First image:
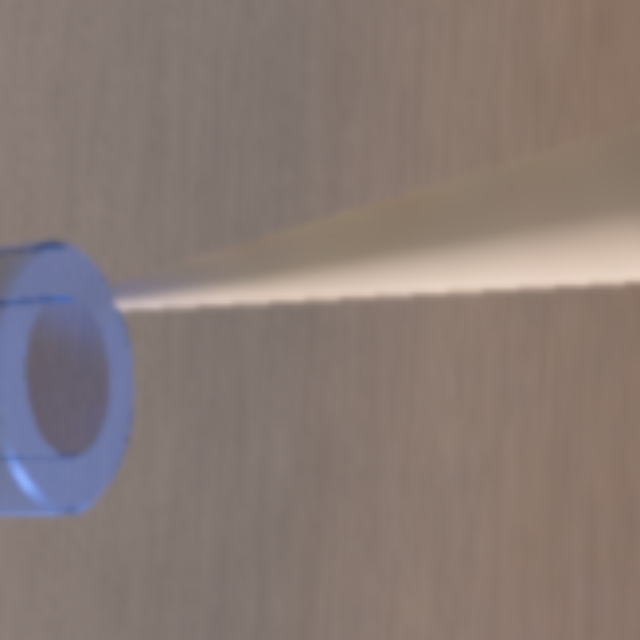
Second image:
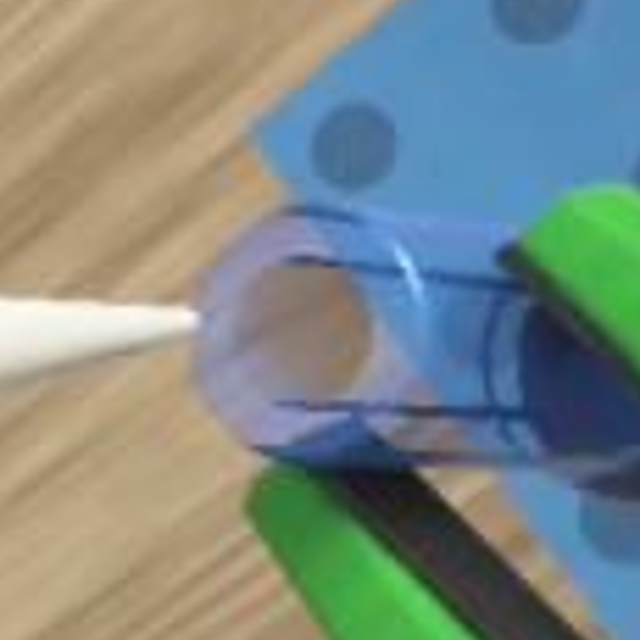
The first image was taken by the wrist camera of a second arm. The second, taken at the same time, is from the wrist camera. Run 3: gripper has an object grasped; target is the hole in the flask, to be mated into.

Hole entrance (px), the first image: [69, 376]
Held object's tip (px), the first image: [120, 295]
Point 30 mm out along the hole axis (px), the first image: [559, 346]
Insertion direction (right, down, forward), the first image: [-0.83, 0.06, 0.55]
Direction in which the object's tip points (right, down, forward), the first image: [-0.78, 0.12, 0.62]
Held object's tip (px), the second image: [186, 322]
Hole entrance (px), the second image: [300, 333]
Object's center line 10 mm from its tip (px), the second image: [99, 333]
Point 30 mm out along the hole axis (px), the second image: [15, 310]
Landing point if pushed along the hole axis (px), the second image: [188, 323]
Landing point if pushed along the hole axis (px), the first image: [116, 295]
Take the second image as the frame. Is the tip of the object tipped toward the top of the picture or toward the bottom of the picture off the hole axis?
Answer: Up
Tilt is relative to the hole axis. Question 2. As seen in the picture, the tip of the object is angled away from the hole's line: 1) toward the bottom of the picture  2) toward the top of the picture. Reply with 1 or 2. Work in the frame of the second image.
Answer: 2
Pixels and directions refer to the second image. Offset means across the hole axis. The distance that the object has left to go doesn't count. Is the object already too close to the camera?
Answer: No
